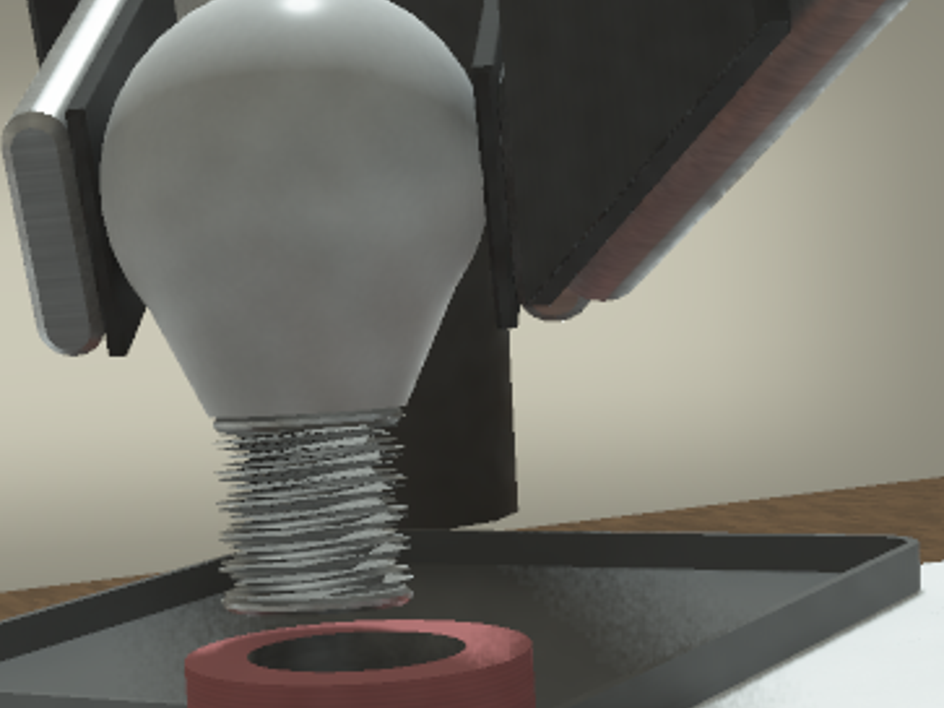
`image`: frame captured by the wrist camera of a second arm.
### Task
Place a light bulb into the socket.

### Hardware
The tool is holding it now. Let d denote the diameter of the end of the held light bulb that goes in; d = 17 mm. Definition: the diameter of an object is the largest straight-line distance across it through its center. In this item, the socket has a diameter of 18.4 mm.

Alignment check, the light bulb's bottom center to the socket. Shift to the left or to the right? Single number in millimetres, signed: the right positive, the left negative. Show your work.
Bottom at x=317, y=605, socket at x=355, y=650
Gap along the axis ≈ 3.0 mm
Pushed straight in, it lands at x=319, y=639
Its miss has a component of 35.3 px to the left
Scale that way ≈ 11.77 px/mm
Offset = 35.3 / 11.77 = 3.0 mm
Answer: 3.0
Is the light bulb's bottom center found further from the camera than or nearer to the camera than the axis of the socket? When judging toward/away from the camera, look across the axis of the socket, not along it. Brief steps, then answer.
Bottom at x=317, y=605, socket at x=355, y=650
Gap along the axis ≈ 3.0 mm
Pushed straight in, it lands at x=319, y=639
Its miss has a component of 13.1 px further from the camera
Scale that way ≈ 2.09 px/mm
Offset = 13.1 / 2.09 = 6.3 mm
Answer: further
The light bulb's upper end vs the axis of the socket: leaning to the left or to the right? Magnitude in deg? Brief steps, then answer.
Bottom at x=317, y=605
50 mm back along its center line: x=285, y=28
If it were straight, that would be at x=277, y=25
The difference has a component of 7.4 px to the right
At about 11.86 px/mm, that's 7.4 / 11.86 = 0.6 mm
Its upper end leans asin(0.6 / 50) = 1° that way, so its bottom points to the left
Answer: right, 1°
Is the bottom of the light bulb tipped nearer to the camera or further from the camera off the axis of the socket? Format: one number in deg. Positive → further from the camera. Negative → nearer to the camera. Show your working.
If it were straight, the light bulb would be seen about 81° from end-on
It's seen about 84° from end-on
Its upper end leans 84 - 81 = 3° further from the camera, so its bottom points nearer to the camera
Answer: -3
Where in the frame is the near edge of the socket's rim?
x=357, y=671
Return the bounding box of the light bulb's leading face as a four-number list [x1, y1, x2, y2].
[228, 596, 406, 615]
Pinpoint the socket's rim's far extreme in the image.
x=353, y=631
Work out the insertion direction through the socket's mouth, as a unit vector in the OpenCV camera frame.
[0.09, 0.99, 0.12]
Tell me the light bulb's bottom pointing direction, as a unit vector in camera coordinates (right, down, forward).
[0.07, 1.00, 0.06]
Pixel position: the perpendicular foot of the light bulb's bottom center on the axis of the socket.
x=353, y=615
